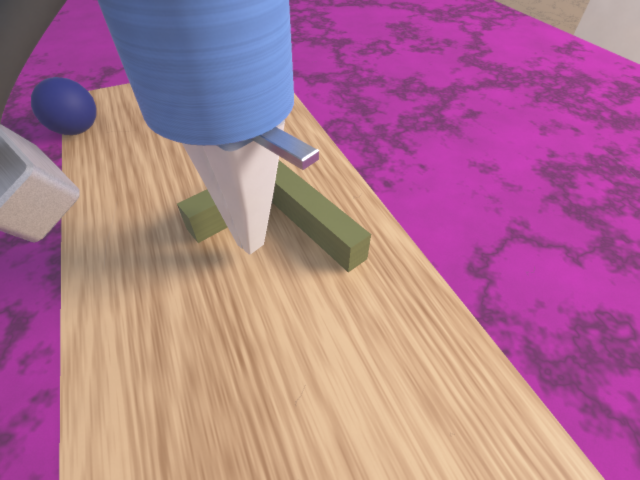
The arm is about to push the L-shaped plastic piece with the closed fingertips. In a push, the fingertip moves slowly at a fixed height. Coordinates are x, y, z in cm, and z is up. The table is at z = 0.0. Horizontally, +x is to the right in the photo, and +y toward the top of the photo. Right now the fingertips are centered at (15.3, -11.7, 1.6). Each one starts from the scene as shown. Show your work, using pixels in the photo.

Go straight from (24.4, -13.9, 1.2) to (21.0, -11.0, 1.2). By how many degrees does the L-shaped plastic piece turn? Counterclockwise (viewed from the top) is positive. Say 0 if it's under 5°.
Center of mass: (277, 207)
Path: (378, 272) to (328, 241)
The line of the push goes through the center of mass.
That leaves almost no lever to turn it.
Answer: 0

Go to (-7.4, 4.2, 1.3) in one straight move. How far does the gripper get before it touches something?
Path of the gripper's tip: (250, 245) to (45, 126)
Height above the table: 1.6 cm to 1.3 cm
After 3.3 cm, a finger hits the L-shaped plastic piece at (214, 204).
Answer: About 3.3 cm
